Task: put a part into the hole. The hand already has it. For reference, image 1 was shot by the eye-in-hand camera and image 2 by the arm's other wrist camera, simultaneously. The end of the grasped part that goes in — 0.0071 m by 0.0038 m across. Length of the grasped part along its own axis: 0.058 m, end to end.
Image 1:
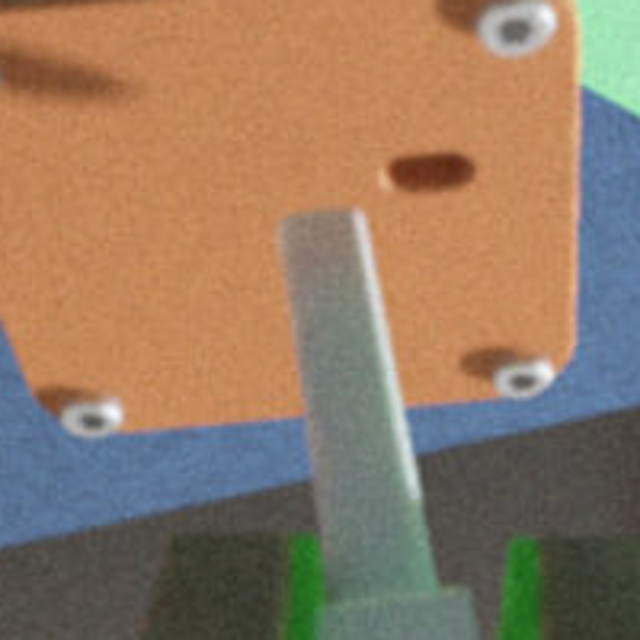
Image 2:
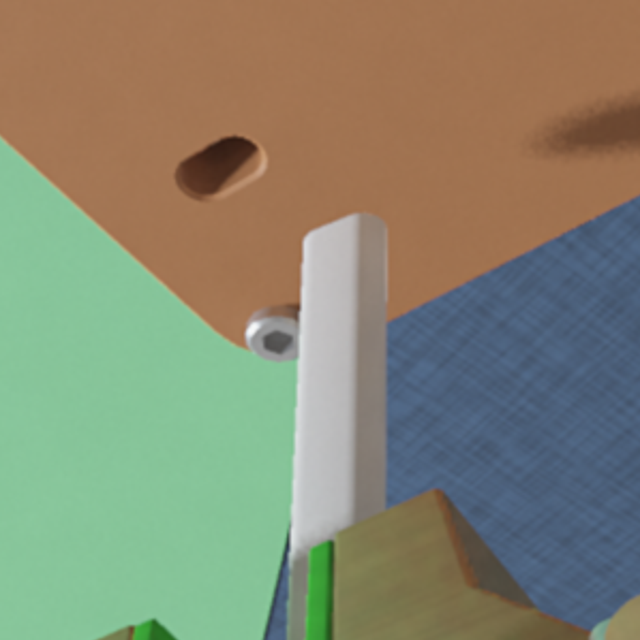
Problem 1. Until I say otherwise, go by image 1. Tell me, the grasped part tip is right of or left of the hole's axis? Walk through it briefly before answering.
Tip at [319, 223], hole at [428, 173]
Gap along the axis ≈ 9.1 mm
Pushed straight in, it lands at [315, 140]
Its miss has a component of 109.9 px left
Scale that way ≈ 11.65 px/mm
Offset = 109.9 / 11.65 = 9.4 mm
Answer: Left

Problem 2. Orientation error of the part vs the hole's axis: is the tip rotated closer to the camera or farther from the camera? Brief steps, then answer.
If it were straight, the part would be seen about 50° from end-on
It's seen about 43° from end-on
Its rear end leans 50 - 43 = 7° closer to the camera, so its tip points farther from the camera
Answer: Farther

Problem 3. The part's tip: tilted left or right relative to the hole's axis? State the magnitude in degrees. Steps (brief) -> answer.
Tip at [319, 223]
30 mm back along its center line: [369, 511]
If it were straight, that would be at [334, 546]
The difference has a component of 38.7 px right
At about 14.22 px/mm, that's 38.7 / 14.22 = 2.7 mm
Its rear end leans asin(2.7 / 30) = 5° that way, so its tip points left
Answer: 5° left

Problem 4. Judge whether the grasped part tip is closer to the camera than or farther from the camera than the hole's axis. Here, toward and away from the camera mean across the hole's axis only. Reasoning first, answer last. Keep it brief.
Image 1: tip at [319, 223], hole at [428, 173]
Image 2: tip at [345, 232], hole at [220, 169]
Let g be the gap along the axis, d the offset away from image 1's camera, and s the offset to the right in image 1
s ≈ -9.4 mm
In image 1 it looks 3.1 mm out along the axis: 0.75 g + 0.66 d + 0.03 s = 3.1
In image 2 it looks 3.7 mm out along the axis: 0.63 g - 0.57 d + 0.54 s = 3.7
Solving: g = 9.2 mm, d = -5.3 mm
Answer: Closer

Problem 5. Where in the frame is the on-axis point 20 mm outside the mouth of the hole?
[446, 360]

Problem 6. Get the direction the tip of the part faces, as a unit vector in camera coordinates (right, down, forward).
[-0.16, -0.71, 0.69]

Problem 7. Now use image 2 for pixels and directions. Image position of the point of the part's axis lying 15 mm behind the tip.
[341, 386]

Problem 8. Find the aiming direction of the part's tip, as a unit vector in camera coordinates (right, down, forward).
[0.02, -0.83, 0.56]

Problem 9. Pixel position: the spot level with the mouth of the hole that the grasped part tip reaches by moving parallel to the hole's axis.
[347, 161]

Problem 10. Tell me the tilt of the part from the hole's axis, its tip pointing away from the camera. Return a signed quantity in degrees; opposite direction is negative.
-9

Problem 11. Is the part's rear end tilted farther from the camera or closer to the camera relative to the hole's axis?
Farther
